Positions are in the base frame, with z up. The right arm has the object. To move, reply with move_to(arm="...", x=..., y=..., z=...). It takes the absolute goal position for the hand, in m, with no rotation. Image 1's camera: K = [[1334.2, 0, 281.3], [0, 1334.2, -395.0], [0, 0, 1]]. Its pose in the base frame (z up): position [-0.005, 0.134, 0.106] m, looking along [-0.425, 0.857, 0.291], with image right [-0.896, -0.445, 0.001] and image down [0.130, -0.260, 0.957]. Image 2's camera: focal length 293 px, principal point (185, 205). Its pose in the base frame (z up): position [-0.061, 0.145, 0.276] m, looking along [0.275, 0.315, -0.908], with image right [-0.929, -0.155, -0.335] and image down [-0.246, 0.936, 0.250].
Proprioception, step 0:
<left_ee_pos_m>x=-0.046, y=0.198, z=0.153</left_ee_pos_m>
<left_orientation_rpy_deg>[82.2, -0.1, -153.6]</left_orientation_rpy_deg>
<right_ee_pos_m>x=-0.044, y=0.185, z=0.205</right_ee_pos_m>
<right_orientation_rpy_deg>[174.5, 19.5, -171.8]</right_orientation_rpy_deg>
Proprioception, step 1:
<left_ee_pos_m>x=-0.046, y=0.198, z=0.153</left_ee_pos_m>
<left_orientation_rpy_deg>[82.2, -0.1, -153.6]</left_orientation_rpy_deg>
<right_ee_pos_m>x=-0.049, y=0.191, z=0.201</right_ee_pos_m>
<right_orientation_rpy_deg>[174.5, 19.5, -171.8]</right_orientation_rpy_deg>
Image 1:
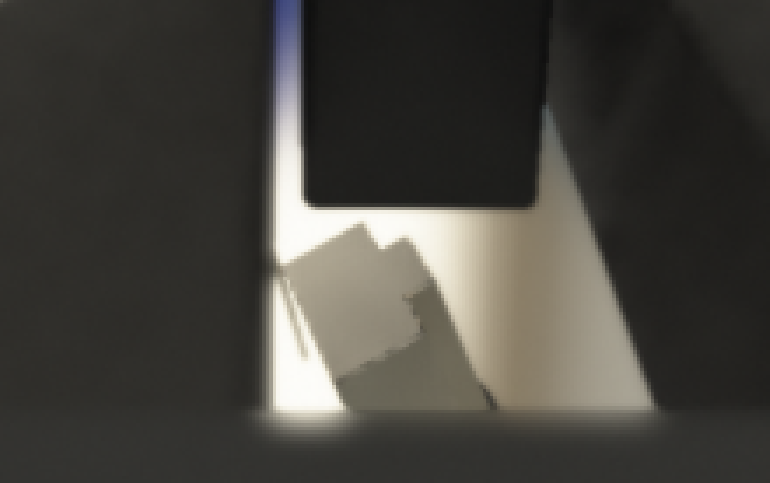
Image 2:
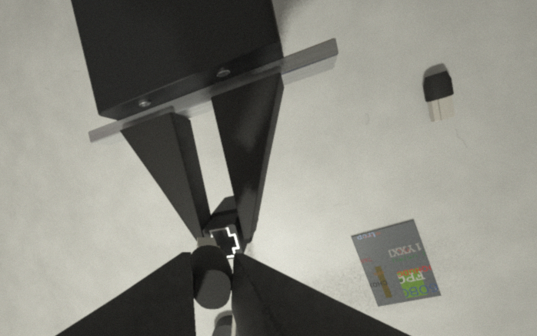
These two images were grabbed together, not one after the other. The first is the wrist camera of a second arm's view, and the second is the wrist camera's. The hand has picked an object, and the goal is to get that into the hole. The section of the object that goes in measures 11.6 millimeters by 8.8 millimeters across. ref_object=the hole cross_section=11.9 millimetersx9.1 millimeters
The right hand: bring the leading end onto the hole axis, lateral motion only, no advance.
move_to(arm="right", x=-0.054, y=0.191, z=0.201)

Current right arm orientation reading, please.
[174.5, 19.5, -171.8]

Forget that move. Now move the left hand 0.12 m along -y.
move_to(arm="left", x=-0.046, y=0.078, z=0.153)
